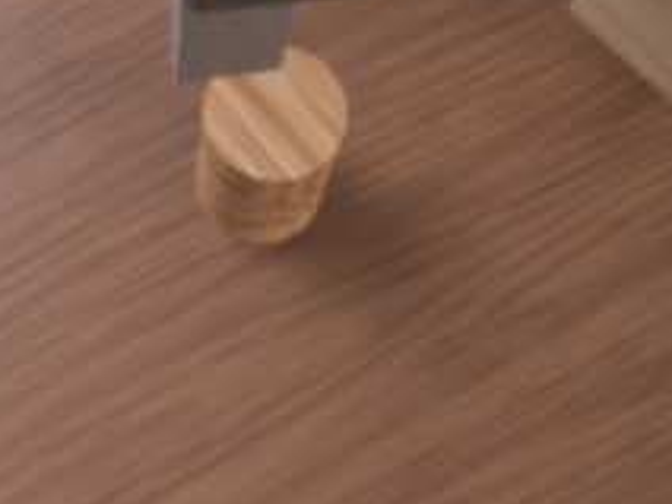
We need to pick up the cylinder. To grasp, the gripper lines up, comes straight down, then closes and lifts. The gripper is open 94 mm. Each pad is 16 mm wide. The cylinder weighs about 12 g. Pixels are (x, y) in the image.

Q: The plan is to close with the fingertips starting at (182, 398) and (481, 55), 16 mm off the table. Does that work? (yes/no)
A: no
